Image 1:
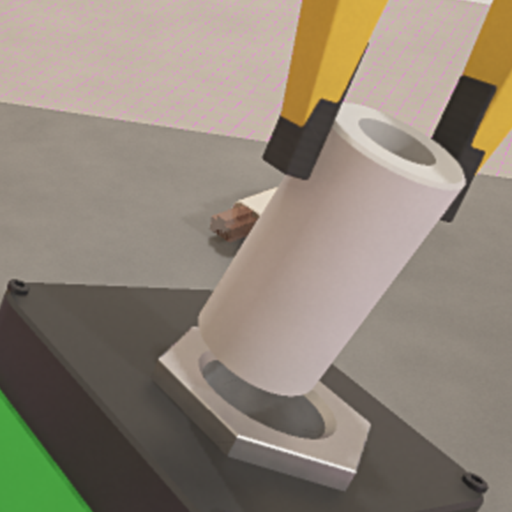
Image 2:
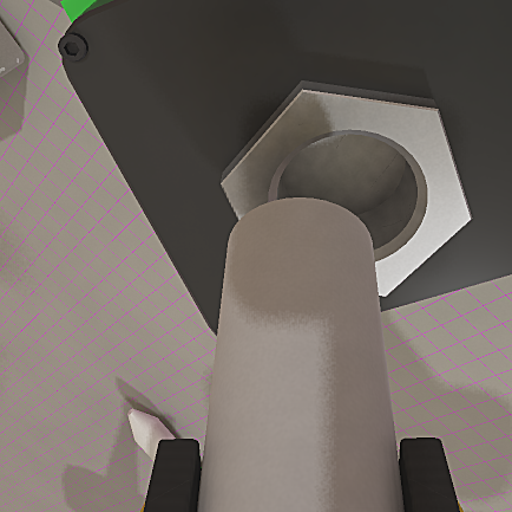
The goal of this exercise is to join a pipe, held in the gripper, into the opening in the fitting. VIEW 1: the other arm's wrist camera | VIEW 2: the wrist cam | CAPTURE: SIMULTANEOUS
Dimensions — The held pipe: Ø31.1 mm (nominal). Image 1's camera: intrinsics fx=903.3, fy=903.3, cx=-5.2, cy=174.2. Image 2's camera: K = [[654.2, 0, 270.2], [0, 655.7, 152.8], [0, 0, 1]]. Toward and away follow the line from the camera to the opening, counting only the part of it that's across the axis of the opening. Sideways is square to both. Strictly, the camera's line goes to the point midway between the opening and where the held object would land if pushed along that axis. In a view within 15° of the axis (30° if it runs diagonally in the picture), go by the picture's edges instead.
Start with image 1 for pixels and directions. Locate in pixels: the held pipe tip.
(257,346)
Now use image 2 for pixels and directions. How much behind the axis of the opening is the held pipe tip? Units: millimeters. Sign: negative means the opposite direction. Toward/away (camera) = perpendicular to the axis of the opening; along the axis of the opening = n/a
3
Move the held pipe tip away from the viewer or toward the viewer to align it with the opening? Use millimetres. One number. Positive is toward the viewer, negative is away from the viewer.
3
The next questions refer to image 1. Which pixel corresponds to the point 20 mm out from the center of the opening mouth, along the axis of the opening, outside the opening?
(300,325)
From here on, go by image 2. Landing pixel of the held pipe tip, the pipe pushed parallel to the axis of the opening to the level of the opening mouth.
(299,216)
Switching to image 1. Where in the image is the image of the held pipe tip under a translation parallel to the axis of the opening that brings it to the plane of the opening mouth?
(234,392)
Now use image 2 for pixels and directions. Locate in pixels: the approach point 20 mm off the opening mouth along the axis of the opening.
(355,253)
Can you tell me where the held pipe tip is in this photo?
(299,250)
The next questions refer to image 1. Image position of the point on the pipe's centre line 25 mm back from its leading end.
(309,269)
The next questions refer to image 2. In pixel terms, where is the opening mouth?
(347,202)
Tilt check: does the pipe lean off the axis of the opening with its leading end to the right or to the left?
right
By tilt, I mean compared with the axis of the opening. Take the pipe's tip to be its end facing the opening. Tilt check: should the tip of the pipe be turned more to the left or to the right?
left
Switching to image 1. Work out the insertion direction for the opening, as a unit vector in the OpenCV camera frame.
[-0.32, 0.89, 0.32]
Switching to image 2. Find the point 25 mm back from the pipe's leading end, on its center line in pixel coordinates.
(300,351)
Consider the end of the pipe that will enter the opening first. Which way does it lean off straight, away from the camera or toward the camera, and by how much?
Toward the camera, 12°
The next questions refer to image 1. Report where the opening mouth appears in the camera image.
(266,391)
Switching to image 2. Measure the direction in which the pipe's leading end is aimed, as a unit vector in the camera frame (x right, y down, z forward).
[0.03, -0.62, 0.78]
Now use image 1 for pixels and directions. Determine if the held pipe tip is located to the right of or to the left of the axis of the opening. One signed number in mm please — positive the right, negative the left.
-7
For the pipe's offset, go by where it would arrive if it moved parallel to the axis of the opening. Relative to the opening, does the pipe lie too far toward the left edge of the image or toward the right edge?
It lies too far toward the left edge.
